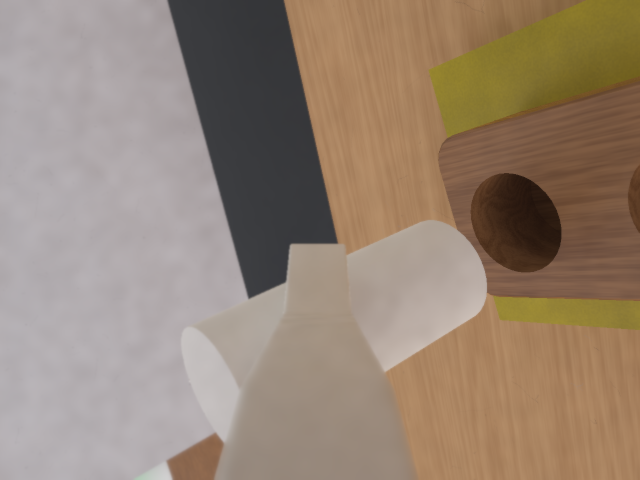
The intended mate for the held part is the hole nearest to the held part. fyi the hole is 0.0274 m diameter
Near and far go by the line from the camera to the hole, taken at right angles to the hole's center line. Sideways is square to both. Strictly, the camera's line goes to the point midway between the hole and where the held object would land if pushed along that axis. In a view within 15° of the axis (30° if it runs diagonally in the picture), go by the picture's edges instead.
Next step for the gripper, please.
Move the held part 2.3 mm up in the image and 4.4 mm toward the camera. Then push it straight in.
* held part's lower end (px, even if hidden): (445, 269)
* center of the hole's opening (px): (513, 223)
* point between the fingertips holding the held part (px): (317, 330)
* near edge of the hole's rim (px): (552, 202)
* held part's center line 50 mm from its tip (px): (278, 358)
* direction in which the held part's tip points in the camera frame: [0.78, -0.32, 0.53]
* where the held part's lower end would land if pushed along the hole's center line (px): (505, 237)
